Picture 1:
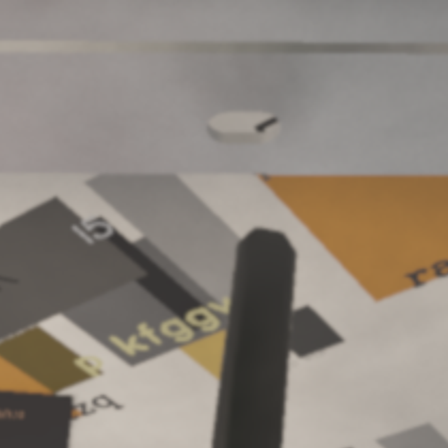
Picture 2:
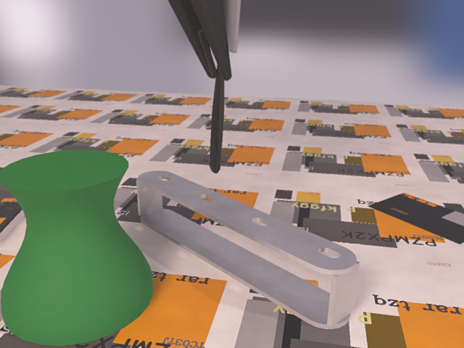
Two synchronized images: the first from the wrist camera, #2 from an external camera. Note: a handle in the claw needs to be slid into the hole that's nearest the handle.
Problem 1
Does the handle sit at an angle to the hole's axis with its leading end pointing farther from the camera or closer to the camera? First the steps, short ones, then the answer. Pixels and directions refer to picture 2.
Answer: If it were straight, the handle would be seen about 70° from end-on
It's seen about 63° from end-on
Its tail end leans 70 - 63 = 7° closer to the camera, so its leading end points farther from the camera
Answer: Farther

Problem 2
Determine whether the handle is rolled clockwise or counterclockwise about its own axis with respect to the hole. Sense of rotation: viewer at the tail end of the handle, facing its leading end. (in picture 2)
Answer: Clockwise

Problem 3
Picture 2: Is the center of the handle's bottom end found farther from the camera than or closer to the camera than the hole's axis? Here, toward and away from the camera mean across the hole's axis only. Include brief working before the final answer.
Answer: Picture 2: leading end at (214, 171), hole at (207, 197)
Picture 1: leading end at (268, 234), hole at (243, 128)
Let g be the gap along the axis, d the offset away from picture 2's camera, and s the offset to the right in picture 2
s ≈ 5.5 mm
In picture 2 it looks 19.0 mm out along the axis: 0.92 g + 0.39 d = 19.0
In picture 1 it looks 3.4 mm across the axis (right is positive): 0.7 d - 0.72 s = 3.4
Solving: g = 16.2 mm, d = 10.5 mm
Answer: Farther
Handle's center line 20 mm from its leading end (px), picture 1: (259, 321)
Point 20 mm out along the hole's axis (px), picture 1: (248, 209)
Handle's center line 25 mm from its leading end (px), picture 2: (216, 140)
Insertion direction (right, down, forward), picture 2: [-0.01, 0.94, 0.35]
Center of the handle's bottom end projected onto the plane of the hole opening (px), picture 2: (214, 191)
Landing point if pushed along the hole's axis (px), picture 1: (264, 170)

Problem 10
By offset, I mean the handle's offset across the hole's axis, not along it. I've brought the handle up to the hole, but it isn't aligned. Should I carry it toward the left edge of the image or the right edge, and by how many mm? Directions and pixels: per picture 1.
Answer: The left edge, 3.3 mm

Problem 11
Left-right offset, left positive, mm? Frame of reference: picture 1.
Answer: -3.3 mm
